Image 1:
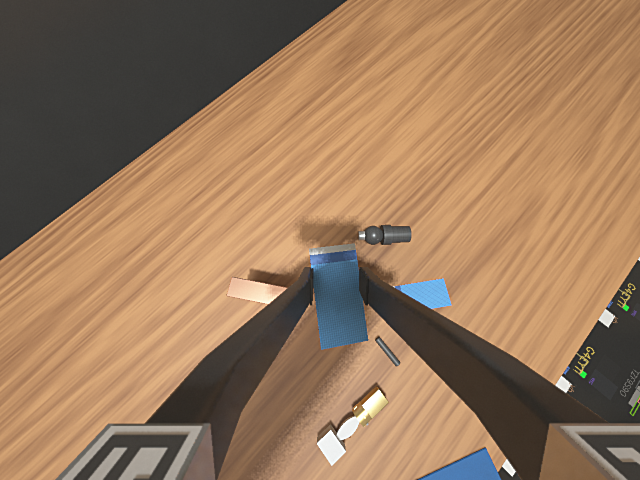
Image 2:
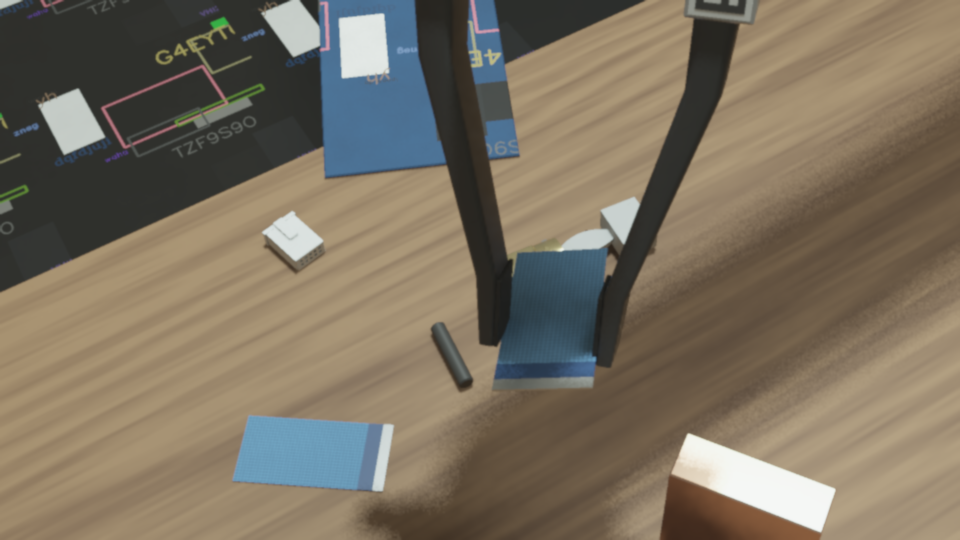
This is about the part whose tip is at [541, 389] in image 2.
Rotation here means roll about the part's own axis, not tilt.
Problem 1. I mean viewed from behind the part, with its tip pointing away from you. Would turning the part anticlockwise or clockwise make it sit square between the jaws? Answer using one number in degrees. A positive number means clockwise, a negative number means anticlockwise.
-9.7
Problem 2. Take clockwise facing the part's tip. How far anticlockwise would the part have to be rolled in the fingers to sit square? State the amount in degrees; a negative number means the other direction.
-9.7
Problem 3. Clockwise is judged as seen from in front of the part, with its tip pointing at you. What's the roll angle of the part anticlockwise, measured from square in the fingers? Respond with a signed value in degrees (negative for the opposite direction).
9.7
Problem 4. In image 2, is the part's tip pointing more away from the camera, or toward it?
Toward
